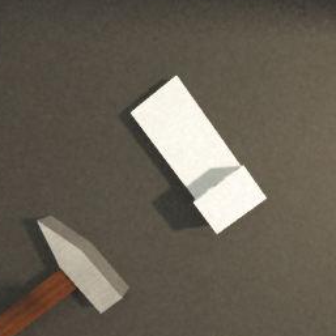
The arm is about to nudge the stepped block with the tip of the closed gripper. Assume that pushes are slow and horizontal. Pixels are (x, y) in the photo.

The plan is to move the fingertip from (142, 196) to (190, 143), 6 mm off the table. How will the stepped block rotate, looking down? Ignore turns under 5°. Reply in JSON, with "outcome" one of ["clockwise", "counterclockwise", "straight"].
{"outcome": "clockwise"}
